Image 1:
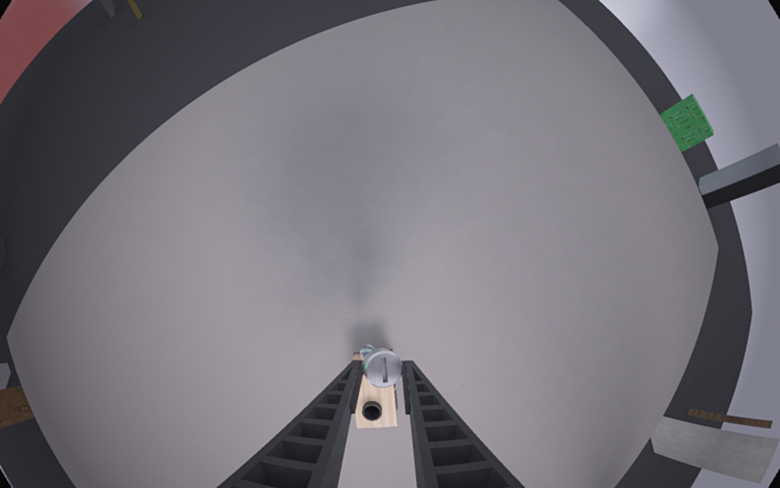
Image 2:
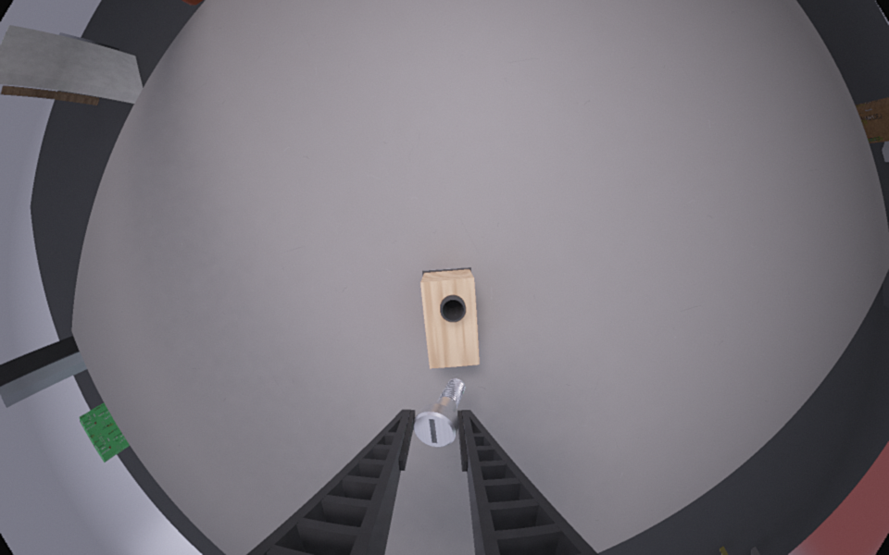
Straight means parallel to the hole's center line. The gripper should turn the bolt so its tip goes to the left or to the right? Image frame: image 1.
So the tip goes to the right.
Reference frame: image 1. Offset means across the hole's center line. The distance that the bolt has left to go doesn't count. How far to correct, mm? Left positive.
-11.0 mm
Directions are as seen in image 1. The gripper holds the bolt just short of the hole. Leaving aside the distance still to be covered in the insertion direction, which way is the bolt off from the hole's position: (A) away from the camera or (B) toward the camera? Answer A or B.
B
